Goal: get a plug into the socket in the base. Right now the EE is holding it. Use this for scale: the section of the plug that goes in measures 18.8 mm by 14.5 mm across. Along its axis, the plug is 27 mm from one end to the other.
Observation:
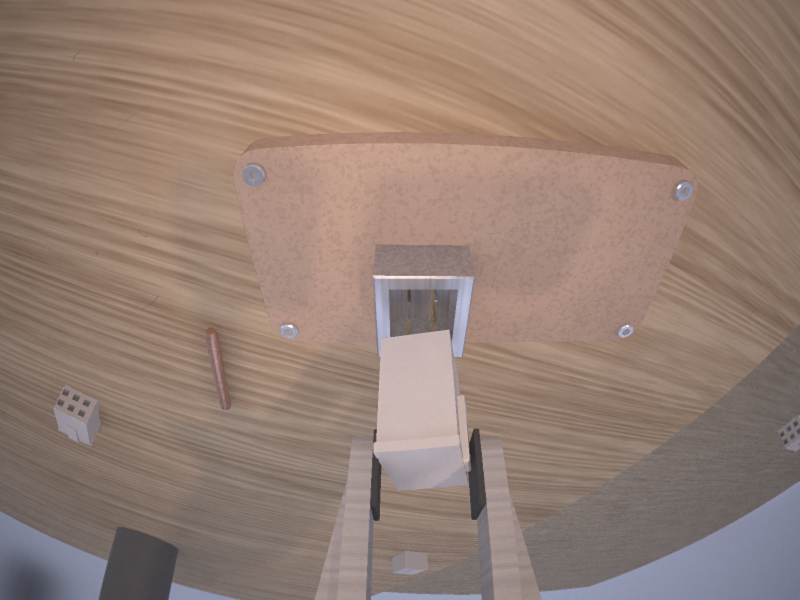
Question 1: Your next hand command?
Tilt the plug's back end 3 degrees closer to the camera, pivoting on its leading end. Roll it 12 degrees clockwise, as seen from its back end. Move the plug 6 mm closer to the camera. Then slide it straight in.

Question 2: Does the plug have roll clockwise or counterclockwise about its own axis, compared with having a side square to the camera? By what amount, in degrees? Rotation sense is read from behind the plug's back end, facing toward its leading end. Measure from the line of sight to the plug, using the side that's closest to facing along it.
9 degrees counterclockwise

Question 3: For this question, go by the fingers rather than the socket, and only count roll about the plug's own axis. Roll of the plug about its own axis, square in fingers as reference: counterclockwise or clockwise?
counterclockwise
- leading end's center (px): [422, 359]
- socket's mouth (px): [422, 321]
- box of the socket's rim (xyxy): [388, 289, 458, 349]
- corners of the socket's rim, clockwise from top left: [388, 289], [458, 289], [450, 349], [390, 348]
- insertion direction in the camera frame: [0.01, -0.67, 0.74]
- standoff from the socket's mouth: 7 mm
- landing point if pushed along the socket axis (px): [421, 338]
